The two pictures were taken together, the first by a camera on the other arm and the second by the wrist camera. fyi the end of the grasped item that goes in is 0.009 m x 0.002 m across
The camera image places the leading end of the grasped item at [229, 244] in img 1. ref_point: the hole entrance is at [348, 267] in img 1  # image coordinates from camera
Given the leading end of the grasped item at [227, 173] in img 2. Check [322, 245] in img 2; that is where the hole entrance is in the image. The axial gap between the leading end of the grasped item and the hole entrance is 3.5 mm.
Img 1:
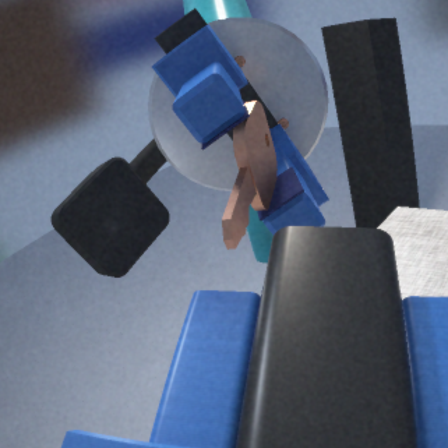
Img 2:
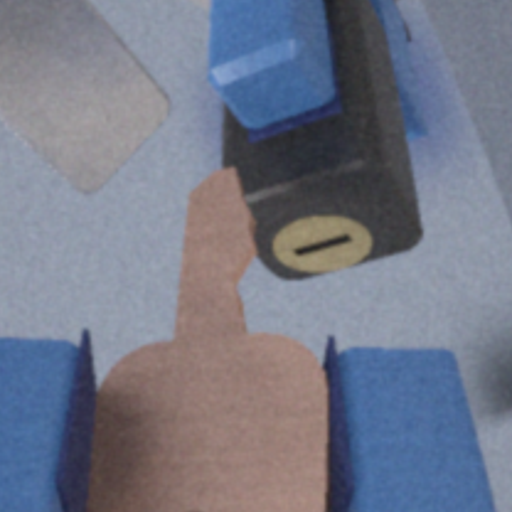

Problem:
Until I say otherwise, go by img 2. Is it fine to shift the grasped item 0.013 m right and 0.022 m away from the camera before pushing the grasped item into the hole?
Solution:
Not yet. Tilt the grasped item's back end 3° right and 2° towards the camera, pivoting on its leading end. Twist it 10° counterclockwise, as seen from its back end. Then make that move, and push it straight in.
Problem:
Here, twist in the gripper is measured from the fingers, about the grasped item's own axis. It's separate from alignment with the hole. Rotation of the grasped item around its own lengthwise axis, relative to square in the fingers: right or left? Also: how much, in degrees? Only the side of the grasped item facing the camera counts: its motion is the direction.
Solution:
21° left
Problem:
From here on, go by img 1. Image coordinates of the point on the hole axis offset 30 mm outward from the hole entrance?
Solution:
[347, 190]
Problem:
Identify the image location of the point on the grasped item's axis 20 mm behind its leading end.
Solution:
[246, 189]
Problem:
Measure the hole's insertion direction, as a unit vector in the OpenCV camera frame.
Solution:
[-0.02, 0.66, -0.75]
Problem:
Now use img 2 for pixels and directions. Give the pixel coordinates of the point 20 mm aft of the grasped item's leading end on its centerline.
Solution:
[215, 316]
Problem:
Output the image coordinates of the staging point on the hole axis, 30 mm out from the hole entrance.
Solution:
[333, 433]
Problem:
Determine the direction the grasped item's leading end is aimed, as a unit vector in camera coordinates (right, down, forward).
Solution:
[0.08, -0.88, 0.48]
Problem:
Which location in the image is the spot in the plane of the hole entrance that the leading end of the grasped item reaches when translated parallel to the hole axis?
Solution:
[227, 152]
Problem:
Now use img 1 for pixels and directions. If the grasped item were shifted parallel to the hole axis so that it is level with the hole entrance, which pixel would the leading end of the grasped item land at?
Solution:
[226, 255]
